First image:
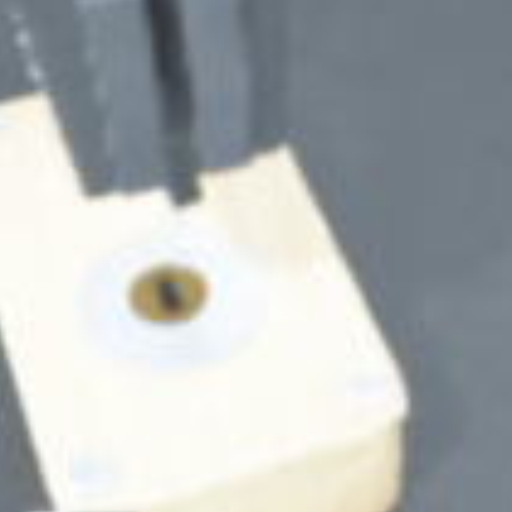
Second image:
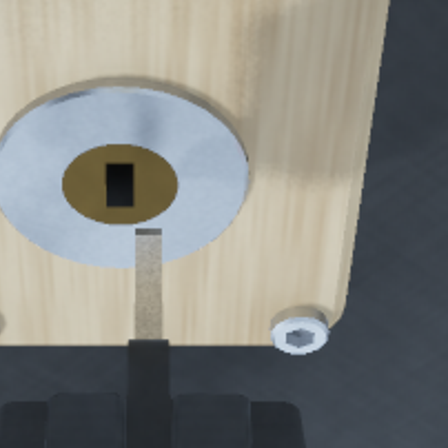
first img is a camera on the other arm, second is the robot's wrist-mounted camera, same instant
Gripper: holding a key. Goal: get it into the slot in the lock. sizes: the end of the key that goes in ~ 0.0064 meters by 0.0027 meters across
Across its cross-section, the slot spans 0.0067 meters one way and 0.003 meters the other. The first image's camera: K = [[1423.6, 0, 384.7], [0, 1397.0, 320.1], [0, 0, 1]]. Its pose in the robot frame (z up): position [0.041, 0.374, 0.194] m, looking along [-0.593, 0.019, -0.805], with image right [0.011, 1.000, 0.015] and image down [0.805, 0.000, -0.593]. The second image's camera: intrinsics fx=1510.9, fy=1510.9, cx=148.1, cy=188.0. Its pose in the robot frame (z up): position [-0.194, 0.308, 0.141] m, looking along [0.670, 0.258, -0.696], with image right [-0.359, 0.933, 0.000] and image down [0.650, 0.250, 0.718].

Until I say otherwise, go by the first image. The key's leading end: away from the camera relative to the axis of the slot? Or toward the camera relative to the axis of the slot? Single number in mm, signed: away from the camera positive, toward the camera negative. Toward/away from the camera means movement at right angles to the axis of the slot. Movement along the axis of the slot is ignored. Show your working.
The first image: tip at (184, 259), slot at (168, 294)
The second image: tip at (148, 234), slot at (120, 185)
Let g be the gap along the axis, d the offset away from the first image's camera, and s the offset to the right in the first image
s ≈ 3.0 mm
In the first image it looks 4.5 mm out along the axis: 0.62 g + 0.79 d - 0.01 s = 4.5
In the second image it looks 5.0 mm out along the axis: 0.72 g - 0.69 d + 0.1 s = 5.0
Solving: g = 6.9 mm, d = 0.3 mm
Final answer: 0.3
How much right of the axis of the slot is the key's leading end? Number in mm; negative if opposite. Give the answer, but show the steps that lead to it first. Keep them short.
Tip at (184, 259), slot at (168, 294)
Gap along the axis ≈ 6.9 mm
Pushed straight in, it lands at (189, 289)
Its miss has a component of 20.9 px right
Scale that way ≈ 6.94 px/mm
Offset = 20.9 / 6.94 = 3.0 mm
Final answer: 3.0
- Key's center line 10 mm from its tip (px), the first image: (177, 214)
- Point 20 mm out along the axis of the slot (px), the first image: (152, 205)
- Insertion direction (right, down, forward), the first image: [-0.02, 0.59, 0.81]
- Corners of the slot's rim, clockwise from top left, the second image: (105, 163), (133, 163), (134, 207), (106, 207)
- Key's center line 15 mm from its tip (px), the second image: (148, 350)
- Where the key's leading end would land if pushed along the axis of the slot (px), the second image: (148, 186)
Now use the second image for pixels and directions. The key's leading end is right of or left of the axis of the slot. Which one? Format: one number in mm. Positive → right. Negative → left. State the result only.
3.0
